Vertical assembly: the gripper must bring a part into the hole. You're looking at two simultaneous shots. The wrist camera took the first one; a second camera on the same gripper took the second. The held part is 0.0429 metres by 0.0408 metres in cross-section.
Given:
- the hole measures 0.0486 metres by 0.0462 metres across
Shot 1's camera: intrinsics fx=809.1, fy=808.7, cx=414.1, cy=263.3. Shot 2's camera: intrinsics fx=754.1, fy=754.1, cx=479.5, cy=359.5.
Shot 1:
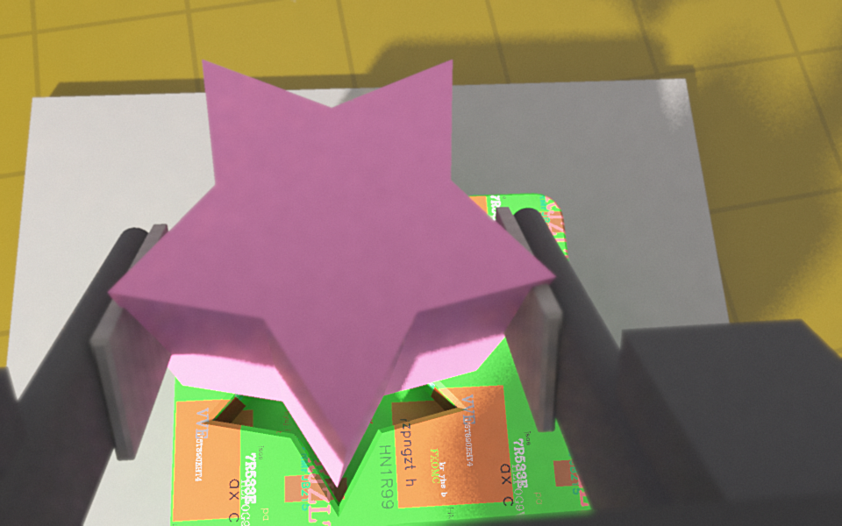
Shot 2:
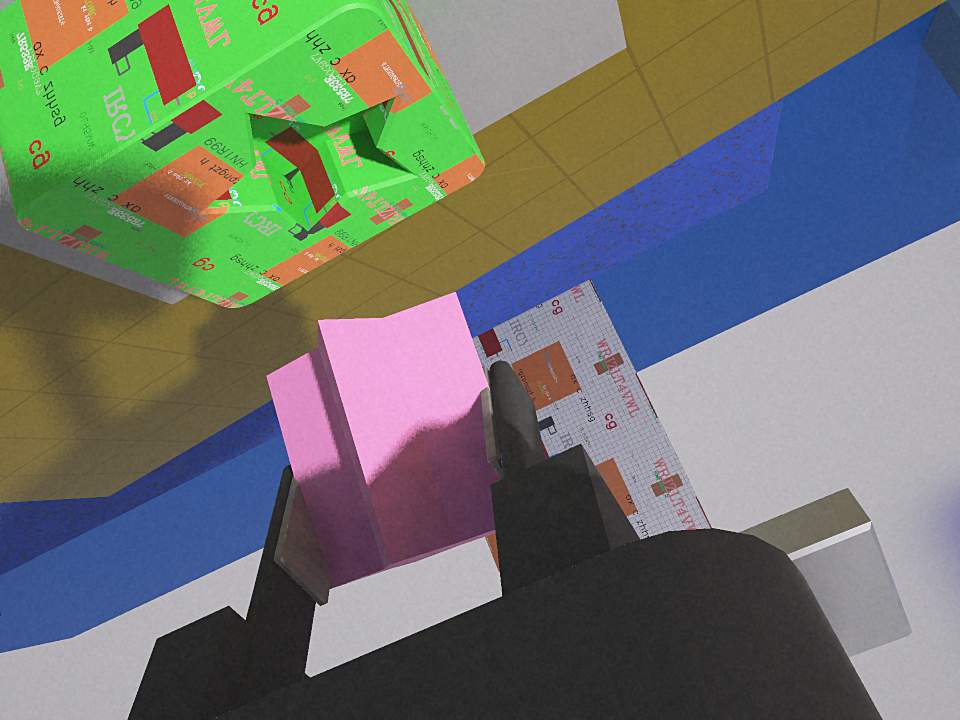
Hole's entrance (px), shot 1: [334, 373]
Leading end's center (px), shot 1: [330, 331]
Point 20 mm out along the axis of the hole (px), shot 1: [328, 353]
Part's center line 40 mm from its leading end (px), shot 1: [335, 231]
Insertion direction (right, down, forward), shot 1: [-0.04, 0.31, 0.95]
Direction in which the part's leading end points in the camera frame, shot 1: [-0.11, 0.34, 0.94]
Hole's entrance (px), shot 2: [318, 172]
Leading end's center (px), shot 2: [373, 341]
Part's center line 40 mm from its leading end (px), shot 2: [433, 531]
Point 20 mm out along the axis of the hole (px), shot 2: [347, 248]
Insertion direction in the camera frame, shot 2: [-0.38, -0.88, 0.28]
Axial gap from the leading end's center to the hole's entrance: 42 mm
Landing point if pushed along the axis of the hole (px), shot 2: [309, 173]
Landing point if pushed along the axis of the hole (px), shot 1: [342, 379]
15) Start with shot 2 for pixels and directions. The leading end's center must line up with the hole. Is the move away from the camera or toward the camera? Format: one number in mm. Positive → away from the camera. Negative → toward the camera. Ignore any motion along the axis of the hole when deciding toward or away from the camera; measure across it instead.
1
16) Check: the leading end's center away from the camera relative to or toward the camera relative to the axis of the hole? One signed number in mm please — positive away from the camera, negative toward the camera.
-1
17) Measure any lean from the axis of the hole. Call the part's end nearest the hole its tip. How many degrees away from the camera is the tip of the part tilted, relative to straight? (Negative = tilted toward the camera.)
-3°
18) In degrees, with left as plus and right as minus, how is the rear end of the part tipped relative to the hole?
+3°
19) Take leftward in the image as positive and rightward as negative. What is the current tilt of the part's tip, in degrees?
-3°
